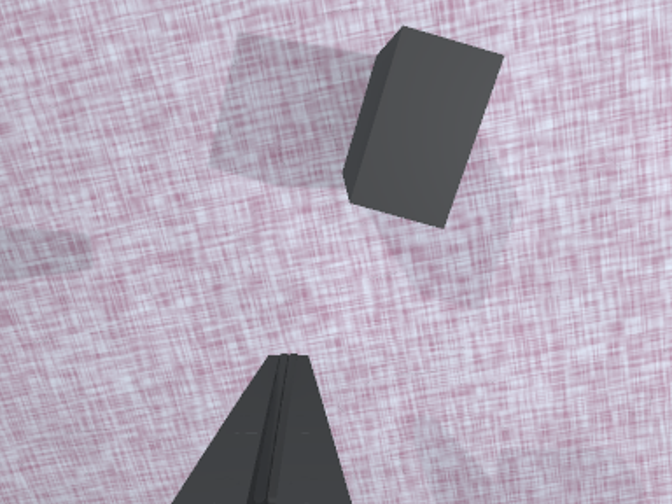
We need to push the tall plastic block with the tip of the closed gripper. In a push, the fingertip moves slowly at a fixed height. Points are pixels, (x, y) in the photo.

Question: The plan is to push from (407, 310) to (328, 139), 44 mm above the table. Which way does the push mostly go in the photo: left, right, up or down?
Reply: up

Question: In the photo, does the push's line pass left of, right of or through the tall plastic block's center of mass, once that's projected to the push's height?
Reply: Left of it

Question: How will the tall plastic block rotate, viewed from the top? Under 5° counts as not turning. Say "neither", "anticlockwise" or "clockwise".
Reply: clockwise
